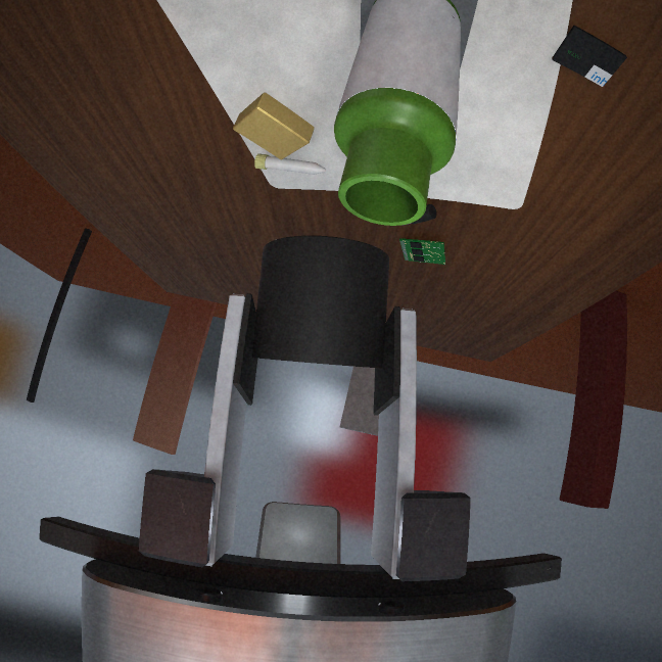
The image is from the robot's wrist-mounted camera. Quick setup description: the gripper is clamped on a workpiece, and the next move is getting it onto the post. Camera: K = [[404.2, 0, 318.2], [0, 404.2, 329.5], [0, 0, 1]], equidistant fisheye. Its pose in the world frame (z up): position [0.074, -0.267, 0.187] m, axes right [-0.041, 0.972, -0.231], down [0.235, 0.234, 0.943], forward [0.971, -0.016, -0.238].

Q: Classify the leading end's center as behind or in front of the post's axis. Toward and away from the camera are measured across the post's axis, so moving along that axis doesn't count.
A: In front
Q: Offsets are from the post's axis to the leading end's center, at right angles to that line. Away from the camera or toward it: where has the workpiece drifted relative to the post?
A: Toward it
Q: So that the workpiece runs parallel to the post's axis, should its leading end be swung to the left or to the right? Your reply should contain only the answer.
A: Right
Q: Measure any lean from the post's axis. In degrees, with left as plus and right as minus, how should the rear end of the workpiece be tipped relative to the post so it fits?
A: +9°
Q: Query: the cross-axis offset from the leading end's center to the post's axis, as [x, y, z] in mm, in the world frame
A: [7.9, 11.1, 0.0]
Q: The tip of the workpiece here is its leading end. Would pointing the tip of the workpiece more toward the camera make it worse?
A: Yes
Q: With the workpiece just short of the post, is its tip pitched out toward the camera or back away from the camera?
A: Out toward the camera
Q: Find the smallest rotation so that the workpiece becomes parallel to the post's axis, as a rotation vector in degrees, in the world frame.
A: [9, -9, 0]
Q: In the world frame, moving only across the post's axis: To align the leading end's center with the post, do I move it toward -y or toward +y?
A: +y
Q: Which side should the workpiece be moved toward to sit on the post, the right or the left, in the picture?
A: right
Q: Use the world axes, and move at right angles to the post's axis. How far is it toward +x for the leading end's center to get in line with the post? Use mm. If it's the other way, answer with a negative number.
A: 7.9
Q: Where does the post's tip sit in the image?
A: (381, 202)
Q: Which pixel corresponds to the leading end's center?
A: (326, 255)
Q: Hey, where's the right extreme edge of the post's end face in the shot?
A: (422, 213)
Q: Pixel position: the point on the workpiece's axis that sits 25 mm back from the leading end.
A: (317, 358)
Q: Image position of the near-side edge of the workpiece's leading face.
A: (328, 235)
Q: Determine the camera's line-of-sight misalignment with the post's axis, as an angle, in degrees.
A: 57°
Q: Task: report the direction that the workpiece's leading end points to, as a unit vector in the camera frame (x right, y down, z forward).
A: [0.08, -0.99, 0.08]
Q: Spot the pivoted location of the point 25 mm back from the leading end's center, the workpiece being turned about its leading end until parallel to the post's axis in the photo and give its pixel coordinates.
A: (301, 354)
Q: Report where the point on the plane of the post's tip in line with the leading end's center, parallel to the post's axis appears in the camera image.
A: (346, 177)
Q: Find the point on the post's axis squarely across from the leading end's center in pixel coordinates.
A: (366, 277)
